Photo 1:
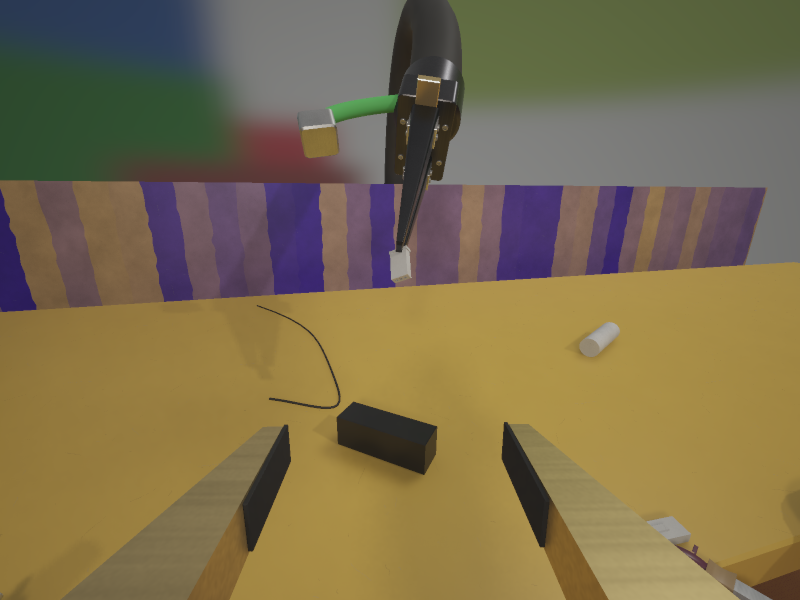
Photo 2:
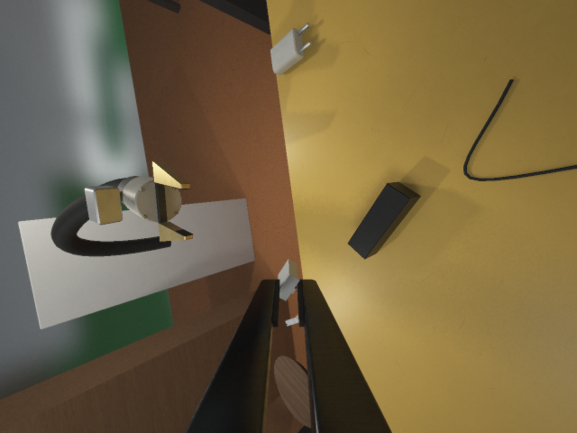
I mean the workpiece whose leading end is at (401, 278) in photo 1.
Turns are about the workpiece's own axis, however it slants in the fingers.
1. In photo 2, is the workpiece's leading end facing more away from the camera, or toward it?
Away
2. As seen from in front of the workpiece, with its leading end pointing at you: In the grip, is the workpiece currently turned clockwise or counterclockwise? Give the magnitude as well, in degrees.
Counterclockwise, 31 deg
